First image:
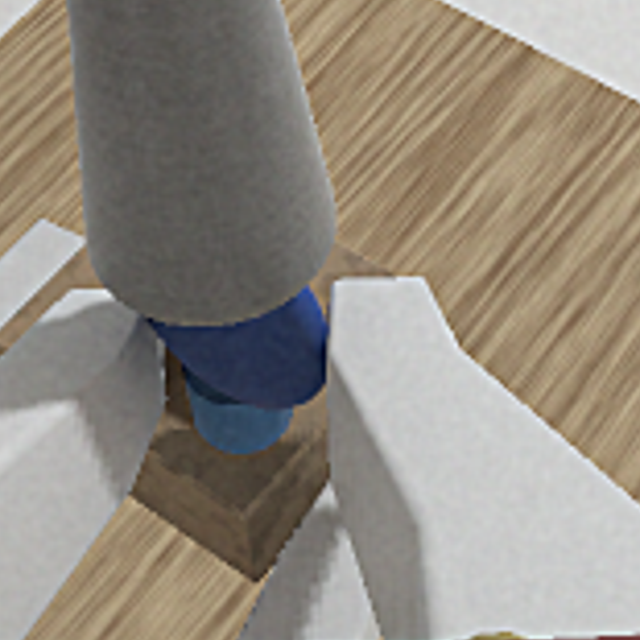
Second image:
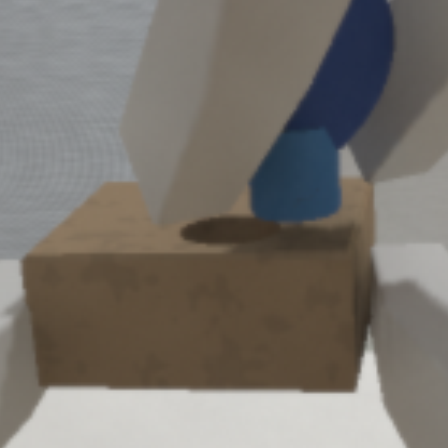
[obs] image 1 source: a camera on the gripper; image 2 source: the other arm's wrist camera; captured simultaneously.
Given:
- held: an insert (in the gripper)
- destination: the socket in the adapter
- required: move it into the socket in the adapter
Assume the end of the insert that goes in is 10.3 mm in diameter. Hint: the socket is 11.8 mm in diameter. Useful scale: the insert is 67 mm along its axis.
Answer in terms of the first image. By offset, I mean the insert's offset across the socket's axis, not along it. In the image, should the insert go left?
Yes

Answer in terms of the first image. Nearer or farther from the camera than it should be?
nearer

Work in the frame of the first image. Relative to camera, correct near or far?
Far
